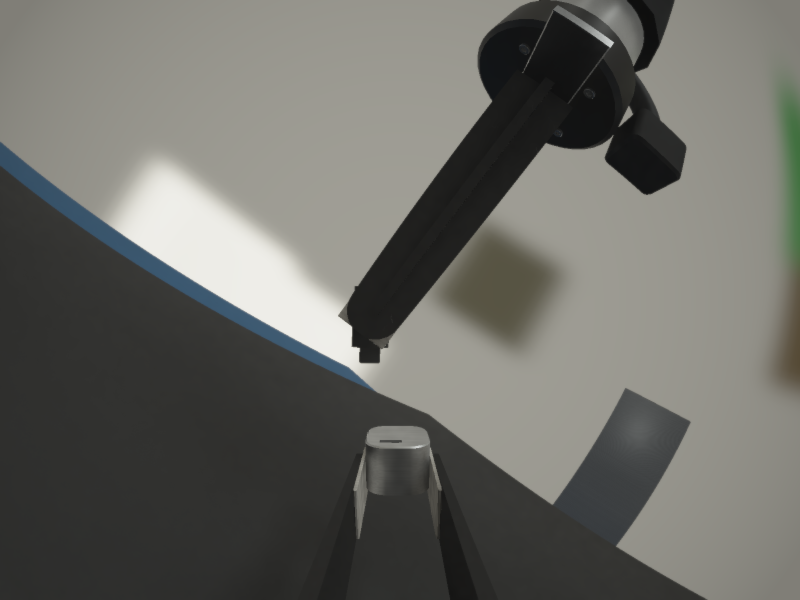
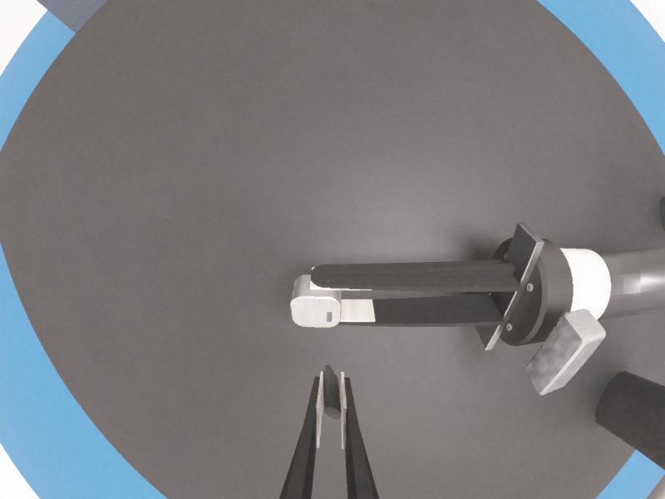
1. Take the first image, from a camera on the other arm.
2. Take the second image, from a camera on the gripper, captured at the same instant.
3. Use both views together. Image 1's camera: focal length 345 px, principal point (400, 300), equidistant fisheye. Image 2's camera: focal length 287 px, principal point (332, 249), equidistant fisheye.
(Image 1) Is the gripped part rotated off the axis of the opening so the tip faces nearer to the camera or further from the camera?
Further
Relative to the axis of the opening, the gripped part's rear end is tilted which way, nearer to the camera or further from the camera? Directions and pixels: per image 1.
Nearer
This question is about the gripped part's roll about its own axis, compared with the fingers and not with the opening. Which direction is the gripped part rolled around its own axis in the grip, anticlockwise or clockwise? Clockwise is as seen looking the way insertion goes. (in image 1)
Anticlockwise
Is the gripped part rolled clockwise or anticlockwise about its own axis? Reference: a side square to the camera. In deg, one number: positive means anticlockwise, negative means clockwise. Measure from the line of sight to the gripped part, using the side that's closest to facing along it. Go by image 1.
19
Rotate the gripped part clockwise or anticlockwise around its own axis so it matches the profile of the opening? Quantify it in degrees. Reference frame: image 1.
Clockwise, 23°
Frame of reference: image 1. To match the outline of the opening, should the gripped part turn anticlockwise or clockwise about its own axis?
Clockwise
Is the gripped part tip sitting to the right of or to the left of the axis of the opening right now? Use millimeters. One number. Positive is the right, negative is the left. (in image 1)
-7.3
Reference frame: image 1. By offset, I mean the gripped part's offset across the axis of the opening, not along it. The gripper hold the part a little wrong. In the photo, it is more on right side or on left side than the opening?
Left side
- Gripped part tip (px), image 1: (369, 362)
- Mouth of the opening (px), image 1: (390, 441)
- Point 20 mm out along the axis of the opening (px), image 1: (390, 386)
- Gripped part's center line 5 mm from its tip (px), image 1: (370, 348)
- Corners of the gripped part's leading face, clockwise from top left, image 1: (358, 362), (377, 362), (379, 363), (360, 363)
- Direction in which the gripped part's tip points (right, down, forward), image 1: [-0.06, 1.00, 0.00]
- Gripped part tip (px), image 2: (329, 368)
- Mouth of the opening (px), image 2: (329, 316)
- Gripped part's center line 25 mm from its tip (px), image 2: (333, 412)
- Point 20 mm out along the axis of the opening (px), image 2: (328, 345)
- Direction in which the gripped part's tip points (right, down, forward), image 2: [-0.07, -0.49, 0.87]
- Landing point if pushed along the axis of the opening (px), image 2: (330, 325)
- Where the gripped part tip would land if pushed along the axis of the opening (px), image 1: (369, 441)
